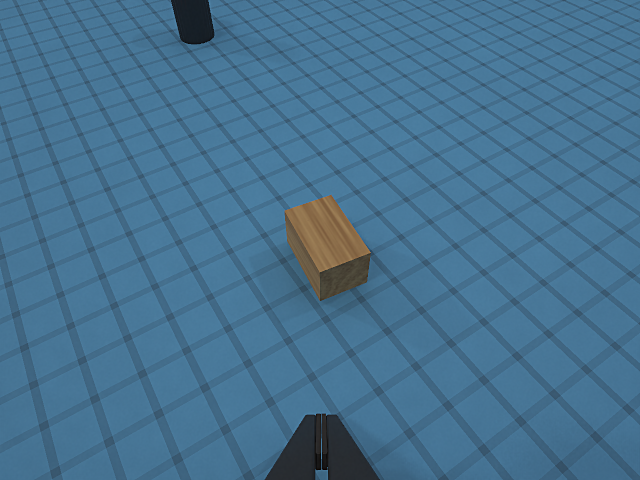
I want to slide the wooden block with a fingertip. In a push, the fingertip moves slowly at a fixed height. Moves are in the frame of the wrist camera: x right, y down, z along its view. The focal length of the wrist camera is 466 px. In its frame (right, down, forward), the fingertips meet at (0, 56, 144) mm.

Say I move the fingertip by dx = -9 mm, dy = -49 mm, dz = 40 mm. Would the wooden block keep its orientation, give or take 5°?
Yes.

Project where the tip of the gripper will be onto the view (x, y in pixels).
(297, 257)

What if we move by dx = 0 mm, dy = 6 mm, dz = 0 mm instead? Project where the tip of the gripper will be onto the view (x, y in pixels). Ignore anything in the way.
(321, 438)
